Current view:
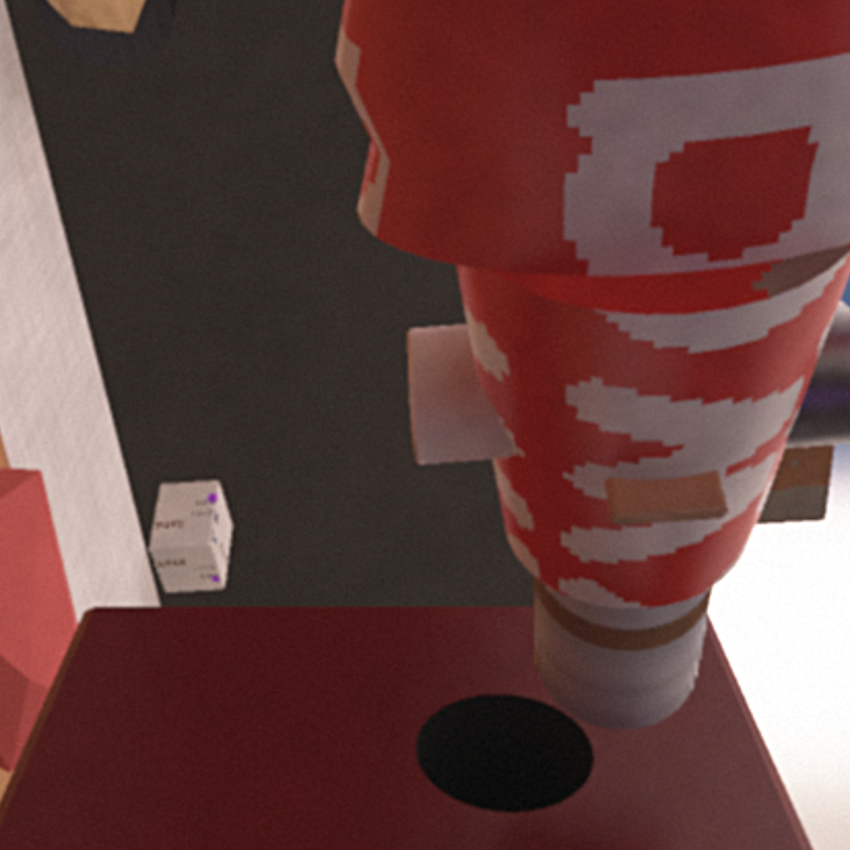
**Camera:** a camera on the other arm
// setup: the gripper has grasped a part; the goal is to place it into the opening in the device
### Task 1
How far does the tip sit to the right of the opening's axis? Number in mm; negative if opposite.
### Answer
4
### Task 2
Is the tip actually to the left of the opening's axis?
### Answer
No
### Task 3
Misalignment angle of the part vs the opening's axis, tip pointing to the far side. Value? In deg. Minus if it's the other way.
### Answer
27.0
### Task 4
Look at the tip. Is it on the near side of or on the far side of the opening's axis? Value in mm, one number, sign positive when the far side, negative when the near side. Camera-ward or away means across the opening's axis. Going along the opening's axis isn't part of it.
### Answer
1
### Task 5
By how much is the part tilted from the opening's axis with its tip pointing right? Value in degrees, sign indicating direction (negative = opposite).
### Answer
1.0
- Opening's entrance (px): [504, 749]
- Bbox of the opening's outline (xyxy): [416, 694, 593, 812]
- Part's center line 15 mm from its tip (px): [636, 396]
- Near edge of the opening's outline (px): [496, 811]
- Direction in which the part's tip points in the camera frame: [0.09, 0.69, 0.72]
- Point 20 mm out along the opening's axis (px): [522, 248]
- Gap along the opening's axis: 4 mm
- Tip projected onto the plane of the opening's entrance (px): [608, 748]
